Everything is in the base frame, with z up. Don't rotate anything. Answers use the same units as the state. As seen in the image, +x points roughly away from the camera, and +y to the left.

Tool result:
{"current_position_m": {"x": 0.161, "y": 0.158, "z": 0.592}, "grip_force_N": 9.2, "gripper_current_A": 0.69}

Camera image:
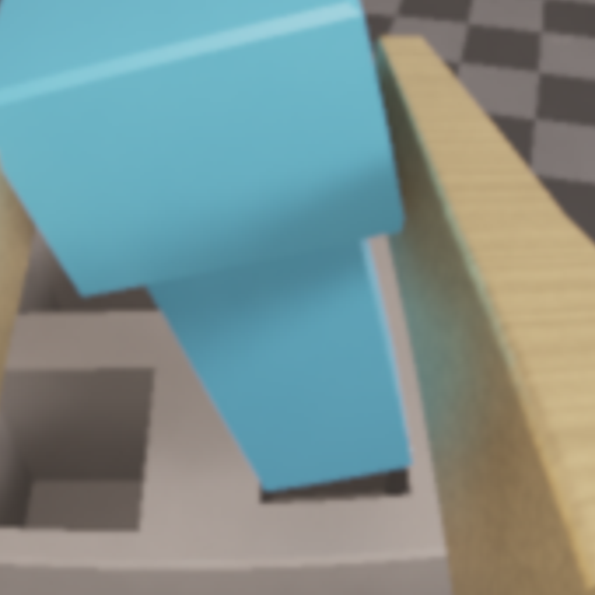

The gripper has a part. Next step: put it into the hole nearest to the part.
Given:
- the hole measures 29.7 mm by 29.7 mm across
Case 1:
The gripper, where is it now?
{"x": 0.161, "y": 0.158, "z": 0.592}
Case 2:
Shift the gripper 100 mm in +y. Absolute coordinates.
{"x": 0.161, "y": 0.258, "z": 0.592}
